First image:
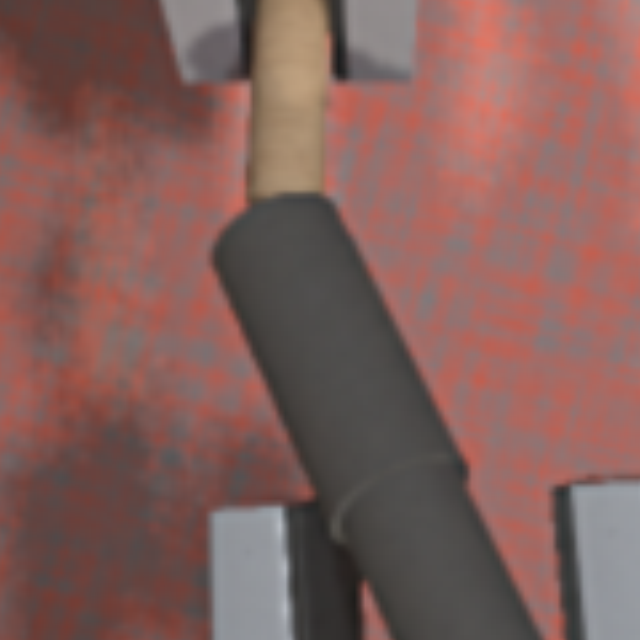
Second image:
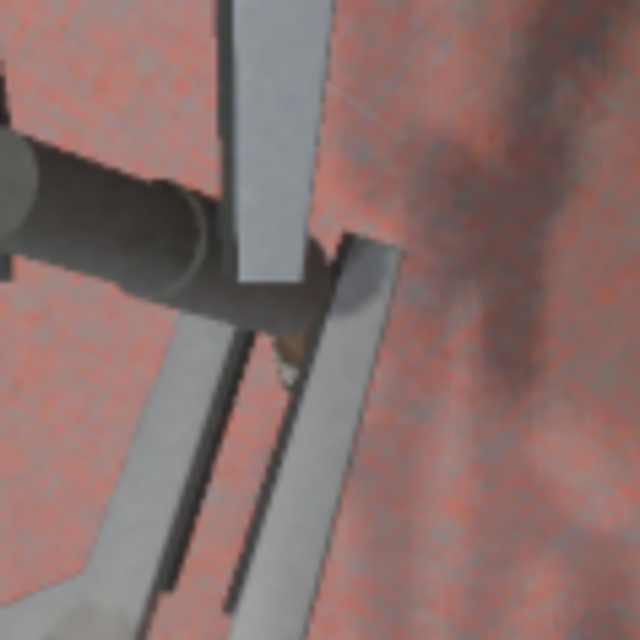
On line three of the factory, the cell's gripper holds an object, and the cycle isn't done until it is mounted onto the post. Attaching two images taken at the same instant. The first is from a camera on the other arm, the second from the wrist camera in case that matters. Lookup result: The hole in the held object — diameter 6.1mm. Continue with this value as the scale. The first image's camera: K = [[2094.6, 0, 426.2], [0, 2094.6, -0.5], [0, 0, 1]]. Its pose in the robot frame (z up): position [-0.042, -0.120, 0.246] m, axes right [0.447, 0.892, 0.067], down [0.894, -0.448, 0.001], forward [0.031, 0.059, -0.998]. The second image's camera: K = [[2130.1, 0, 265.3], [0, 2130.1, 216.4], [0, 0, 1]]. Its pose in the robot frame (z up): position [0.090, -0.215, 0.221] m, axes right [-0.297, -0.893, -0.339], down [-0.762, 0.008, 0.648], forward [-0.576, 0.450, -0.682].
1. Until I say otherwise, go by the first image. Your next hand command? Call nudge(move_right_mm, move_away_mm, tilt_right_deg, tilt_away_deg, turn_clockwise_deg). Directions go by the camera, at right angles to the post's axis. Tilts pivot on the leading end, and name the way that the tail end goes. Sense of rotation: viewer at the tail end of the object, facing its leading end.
nudge(0.6, 1.5, -23, 9, 0)
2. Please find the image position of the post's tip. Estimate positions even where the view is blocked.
[283, 208]
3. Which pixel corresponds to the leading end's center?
[274, 234]
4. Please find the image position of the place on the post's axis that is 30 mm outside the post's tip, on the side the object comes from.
[266, 607]
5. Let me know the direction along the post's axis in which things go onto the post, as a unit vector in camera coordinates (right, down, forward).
[0.00, -0.83, 0.56]
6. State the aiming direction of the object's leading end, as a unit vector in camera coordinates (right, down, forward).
[-0.40, -0.68, 0.61]
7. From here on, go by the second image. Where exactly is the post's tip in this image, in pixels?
[284, 269]
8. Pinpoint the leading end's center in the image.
[283, 282]
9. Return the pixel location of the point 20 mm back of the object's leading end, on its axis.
[174, 246]
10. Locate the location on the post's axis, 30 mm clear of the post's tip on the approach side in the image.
[270, 207]
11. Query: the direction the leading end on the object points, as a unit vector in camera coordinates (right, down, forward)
[0.46, 0.18, 0.87]
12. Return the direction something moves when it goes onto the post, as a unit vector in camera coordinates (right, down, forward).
[0.04, 0.19, 0.98]
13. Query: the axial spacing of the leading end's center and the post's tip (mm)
3
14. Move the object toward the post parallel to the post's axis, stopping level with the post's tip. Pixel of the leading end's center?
[284, 287]
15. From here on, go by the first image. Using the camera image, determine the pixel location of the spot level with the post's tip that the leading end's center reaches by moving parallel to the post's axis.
[275, 198]
